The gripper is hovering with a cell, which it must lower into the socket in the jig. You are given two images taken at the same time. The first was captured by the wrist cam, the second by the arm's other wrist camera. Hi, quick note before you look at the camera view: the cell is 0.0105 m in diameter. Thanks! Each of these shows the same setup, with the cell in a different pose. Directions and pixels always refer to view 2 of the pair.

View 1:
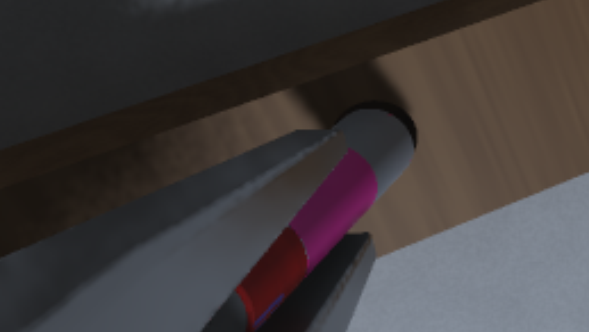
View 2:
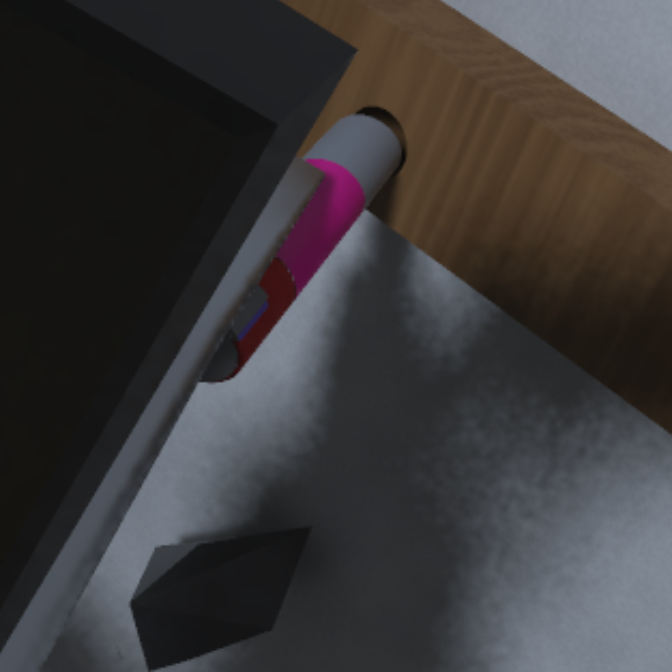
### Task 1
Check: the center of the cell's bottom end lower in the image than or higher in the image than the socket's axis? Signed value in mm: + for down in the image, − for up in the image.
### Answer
0
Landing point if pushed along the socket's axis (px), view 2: (376, 143)

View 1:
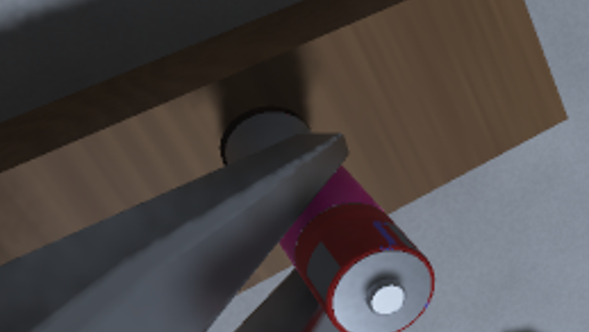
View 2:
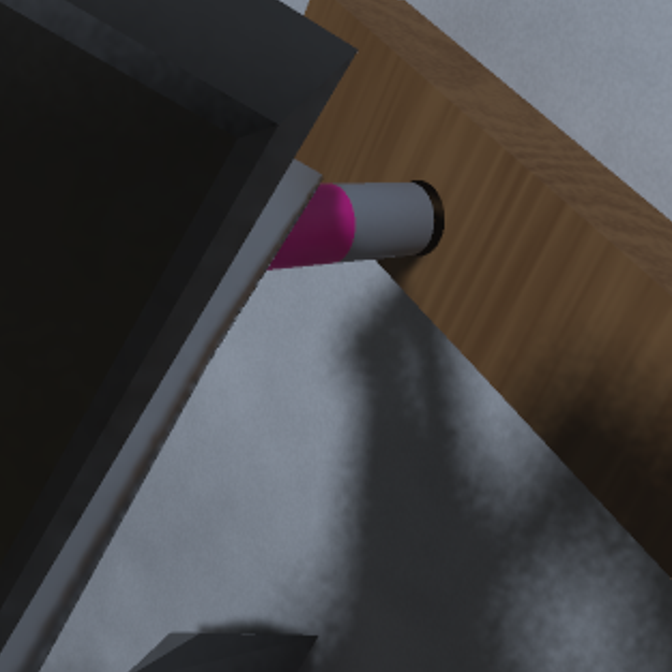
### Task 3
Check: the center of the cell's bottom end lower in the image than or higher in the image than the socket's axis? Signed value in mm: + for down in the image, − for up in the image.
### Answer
0
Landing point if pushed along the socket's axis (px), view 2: (418, 218)
